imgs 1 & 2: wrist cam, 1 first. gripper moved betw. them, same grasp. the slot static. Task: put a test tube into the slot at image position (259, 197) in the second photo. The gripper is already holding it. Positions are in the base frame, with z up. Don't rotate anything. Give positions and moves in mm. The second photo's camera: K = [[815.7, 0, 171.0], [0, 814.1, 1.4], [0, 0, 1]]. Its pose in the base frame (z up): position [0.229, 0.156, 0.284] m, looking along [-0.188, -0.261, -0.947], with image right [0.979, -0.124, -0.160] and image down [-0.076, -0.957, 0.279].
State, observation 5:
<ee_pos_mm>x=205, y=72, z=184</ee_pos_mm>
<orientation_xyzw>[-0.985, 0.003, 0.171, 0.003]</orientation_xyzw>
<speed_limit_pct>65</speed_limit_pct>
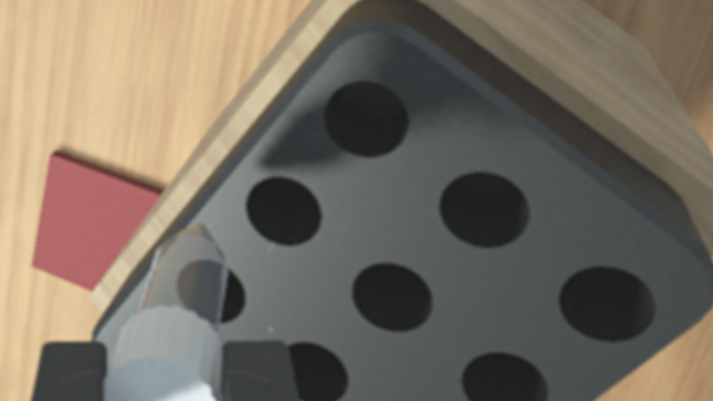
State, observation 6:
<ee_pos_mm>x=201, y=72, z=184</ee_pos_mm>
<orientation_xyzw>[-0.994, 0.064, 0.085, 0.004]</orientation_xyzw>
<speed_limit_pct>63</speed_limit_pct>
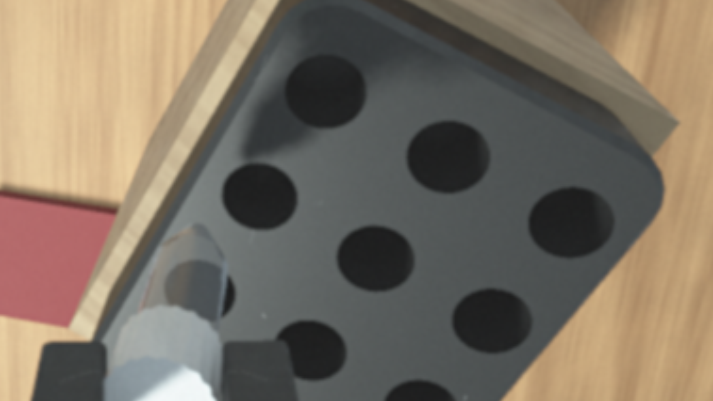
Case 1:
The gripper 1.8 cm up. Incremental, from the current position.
x=0, y=0, z=18

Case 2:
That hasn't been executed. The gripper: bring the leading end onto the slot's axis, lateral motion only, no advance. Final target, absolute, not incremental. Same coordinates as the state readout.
x=212, y=71, z=184
